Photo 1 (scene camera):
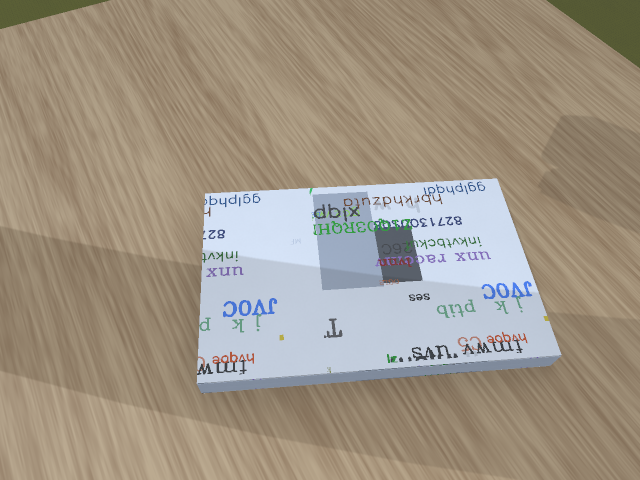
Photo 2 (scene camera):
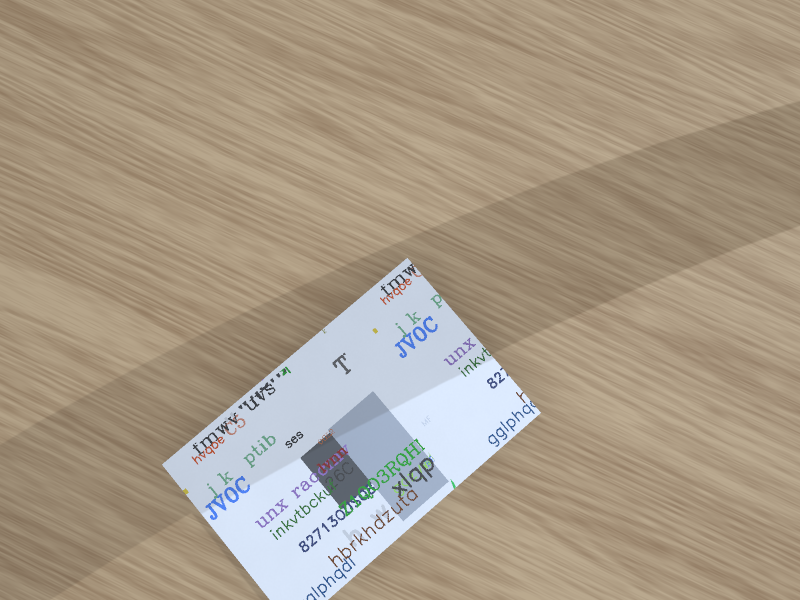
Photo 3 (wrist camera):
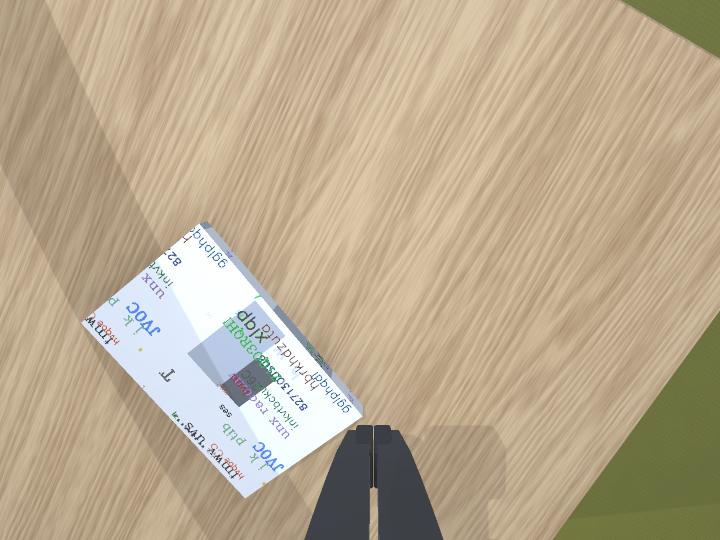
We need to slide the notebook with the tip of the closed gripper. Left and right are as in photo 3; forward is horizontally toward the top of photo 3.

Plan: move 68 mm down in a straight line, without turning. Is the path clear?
Yes.
